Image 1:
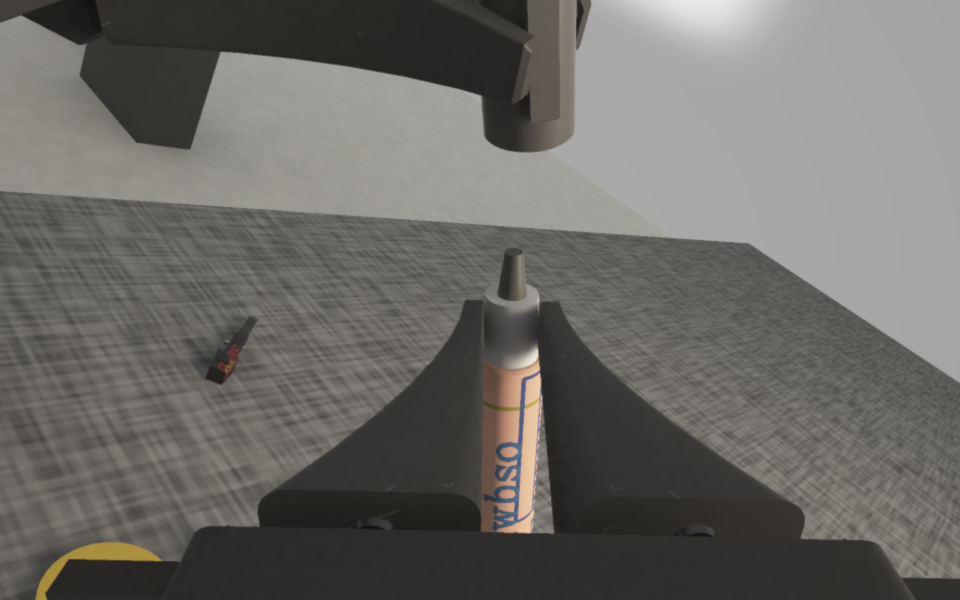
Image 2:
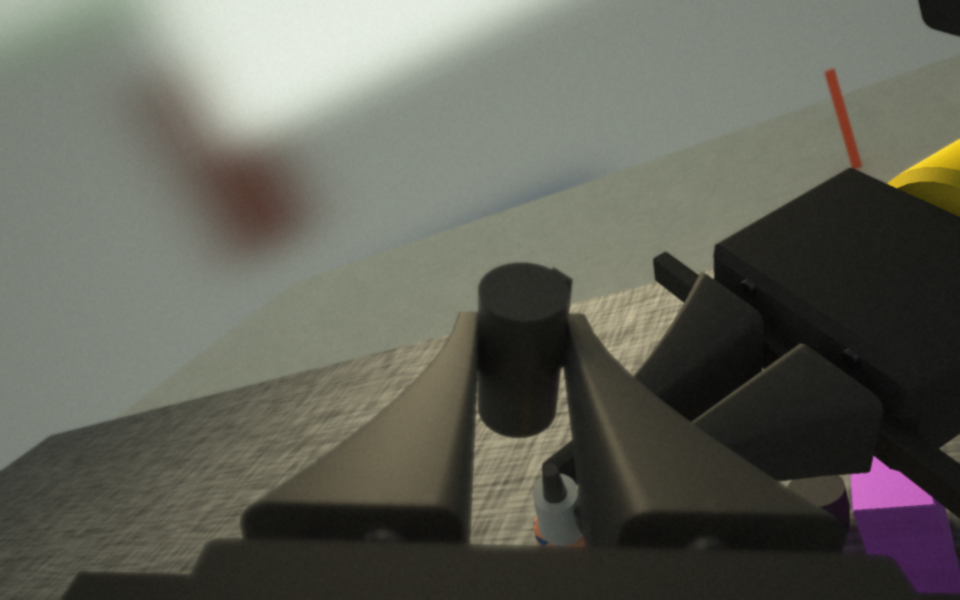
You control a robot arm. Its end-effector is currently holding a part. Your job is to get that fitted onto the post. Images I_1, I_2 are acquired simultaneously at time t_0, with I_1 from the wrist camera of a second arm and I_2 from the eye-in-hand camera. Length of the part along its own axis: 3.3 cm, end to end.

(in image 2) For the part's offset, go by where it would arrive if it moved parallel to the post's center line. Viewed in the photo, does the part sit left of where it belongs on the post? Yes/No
Yes
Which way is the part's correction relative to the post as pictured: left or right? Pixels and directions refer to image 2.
Right
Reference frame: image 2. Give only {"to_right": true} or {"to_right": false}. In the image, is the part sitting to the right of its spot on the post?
{"to_right": false}
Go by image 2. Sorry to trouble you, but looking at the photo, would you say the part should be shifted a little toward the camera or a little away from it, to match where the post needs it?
toward
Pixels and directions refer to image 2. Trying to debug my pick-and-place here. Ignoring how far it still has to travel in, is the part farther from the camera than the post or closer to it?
Farther
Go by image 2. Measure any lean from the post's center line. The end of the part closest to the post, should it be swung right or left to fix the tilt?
It should be swung right.
